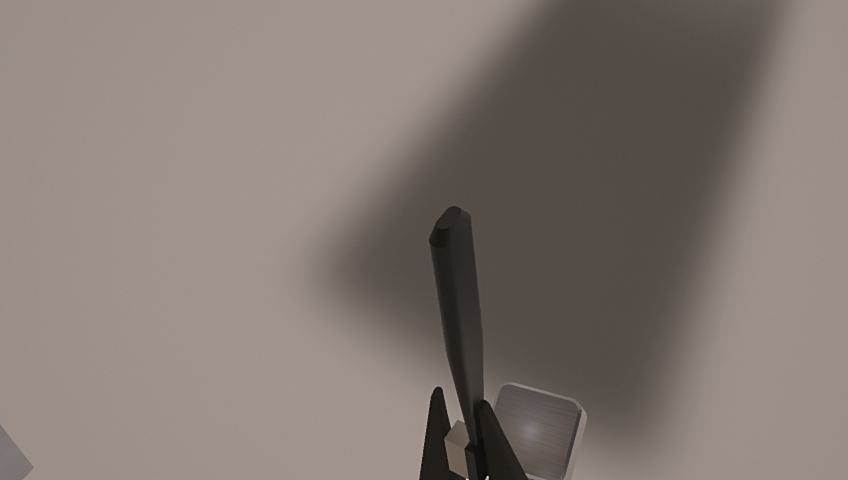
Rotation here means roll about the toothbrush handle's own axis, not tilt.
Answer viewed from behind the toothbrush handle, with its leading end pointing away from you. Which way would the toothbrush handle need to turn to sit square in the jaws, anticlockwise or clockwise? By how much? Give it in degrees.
10° clockwise

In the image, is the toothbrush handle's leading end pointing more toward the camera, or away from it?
Toward

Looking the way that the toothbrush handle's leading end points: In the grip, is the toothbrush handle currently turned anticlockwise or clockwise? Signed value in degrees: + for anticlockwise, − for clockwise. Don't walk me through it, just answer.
+10
